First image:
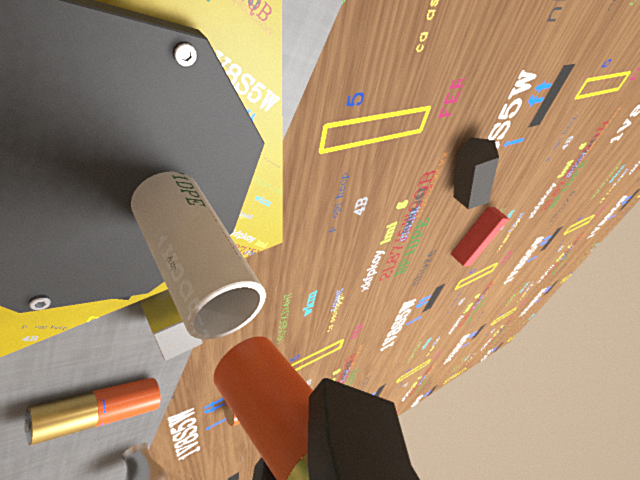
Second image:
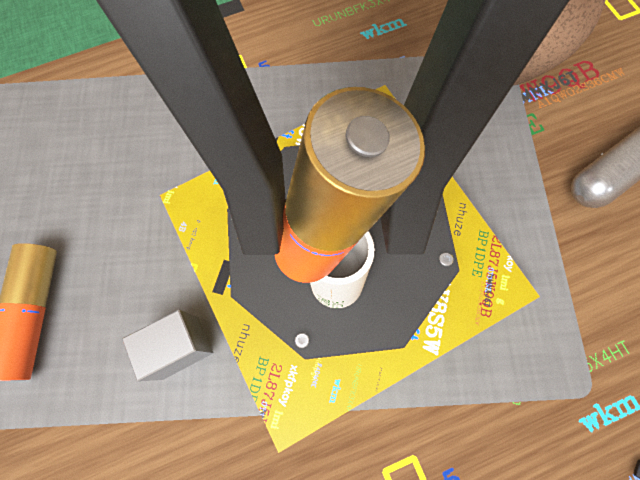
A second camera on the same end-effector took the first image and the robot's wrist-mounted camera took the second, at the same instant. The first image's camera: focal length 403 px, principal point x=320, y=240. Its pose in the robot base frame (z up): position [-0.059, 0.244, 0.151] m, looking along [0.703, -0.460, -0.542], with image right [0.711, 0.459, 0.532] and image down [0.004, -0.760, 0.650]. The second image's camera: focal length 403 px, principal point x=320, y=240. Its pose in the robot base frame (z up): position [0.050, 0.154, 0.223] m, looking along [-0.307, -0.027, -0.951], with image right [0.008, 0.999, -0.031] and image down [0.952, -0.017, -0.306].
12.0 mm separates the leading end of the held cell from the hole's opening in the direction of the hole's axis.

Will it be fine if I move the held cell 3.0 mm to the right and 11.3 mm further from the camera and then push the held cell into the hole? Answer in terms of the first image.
Not yet. That move goes the wrong way. Swing the held cell's rear end 7.5° to the left and 9.3° further from the camera, pivoting on its tip. Move the held cell 3.0 mm to the right and 11.3 mm nearer to the camera. Then slide it straight in.
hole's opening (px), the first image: x=228, y=312
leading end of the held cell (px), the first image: x=243, y=362
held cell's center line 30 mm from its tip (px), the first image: x=300, y=438
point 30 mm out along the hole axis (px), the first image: x=274, y=396
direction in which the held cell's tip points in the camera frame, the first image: [-0.62, -0.48, 0.62]
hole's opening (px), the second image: x=338, y=248
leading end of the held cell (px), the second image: x=306, y=251
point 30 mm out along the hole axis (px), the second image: x=339, y=219
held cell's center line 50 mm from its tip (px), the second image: x=339, y=188
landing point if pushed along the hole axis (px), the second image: x=308, y=260
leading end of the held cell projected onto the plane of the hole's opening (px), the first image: x=228, y=333
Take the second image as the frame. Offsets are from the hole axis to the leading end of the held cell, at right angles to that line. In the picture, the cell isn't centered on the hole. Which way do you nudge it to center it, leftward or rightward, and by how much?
Rightward, 11.1 mm
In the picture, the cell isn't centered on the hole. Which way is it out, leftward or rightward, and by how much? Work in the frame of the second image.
Leftward, 11.1 mm
